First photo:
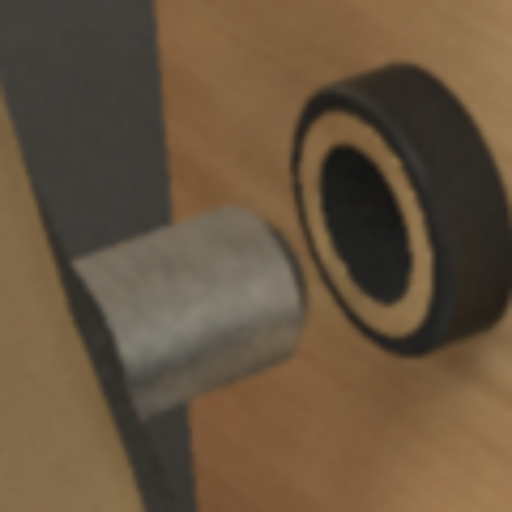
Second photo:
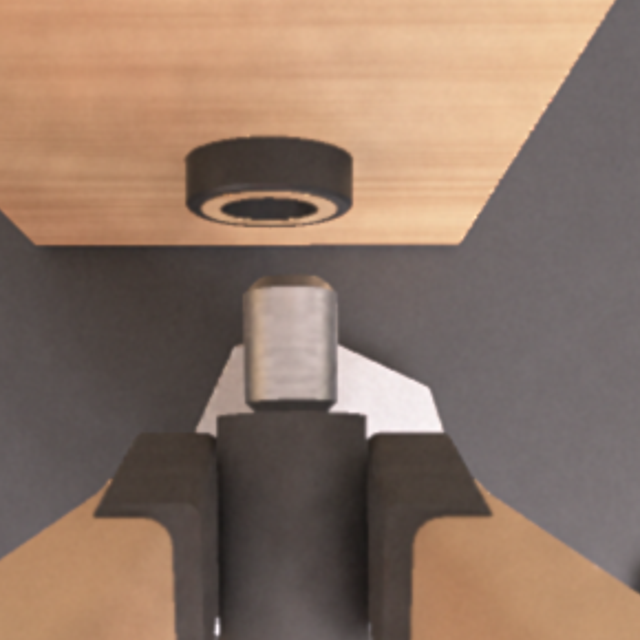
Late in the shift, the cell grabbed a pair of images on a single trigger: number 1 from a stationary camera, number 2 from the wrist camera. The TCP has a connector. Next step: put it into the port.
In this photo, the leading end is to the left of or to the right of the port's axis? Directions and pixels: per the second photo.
Right
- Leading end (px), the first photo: (276, 275)
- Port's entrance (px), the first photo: (365, 224)
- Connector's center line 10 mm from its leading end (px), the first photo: (122, 335)
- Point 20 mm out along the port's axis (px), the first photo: (60, 336)
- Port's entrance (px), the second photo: (269, 209)
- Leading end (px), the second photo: (289, 280)
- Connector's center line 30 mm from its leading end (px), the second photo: (293, 570)
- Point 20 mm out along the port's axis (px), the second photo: (270, 403)
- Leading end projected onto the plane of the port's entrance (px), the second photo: (289, 208)
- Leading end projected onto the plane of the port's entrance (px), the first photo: (385, 235)
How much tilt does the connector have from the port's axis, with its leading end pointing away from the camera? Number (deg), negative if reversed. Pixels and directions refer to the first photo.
0
